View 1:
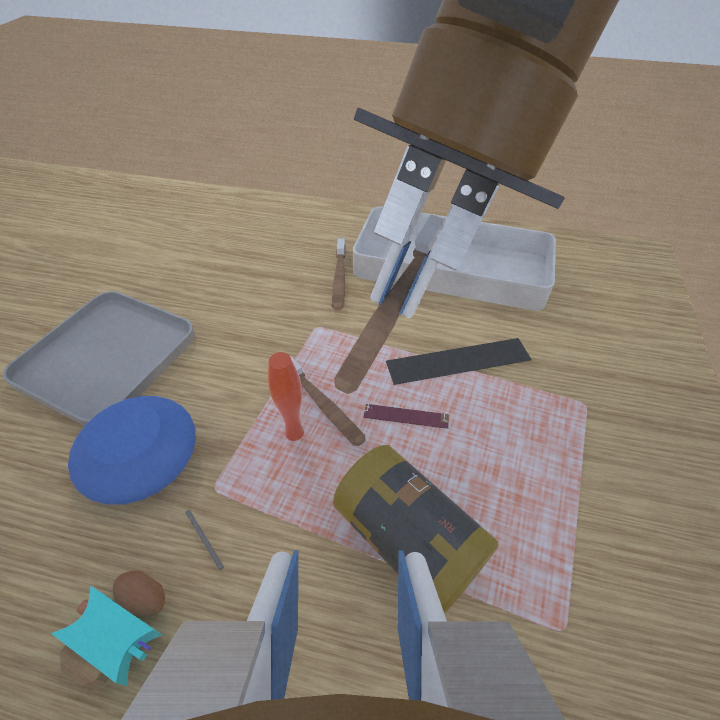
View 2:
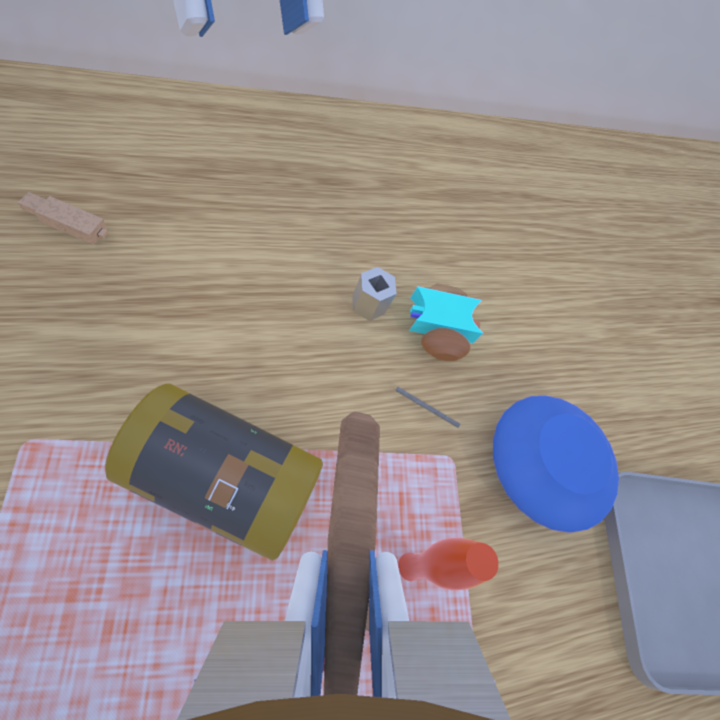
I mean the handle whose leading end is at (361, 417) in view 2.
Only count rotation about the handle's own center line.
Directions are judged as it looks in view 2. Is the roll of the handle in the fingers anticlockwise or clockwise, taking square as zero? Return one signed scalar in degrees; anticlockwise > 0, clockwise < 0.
-15
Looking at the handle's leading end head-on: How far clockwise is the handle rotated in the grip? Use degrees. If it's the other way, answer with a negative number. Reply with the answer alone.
-15
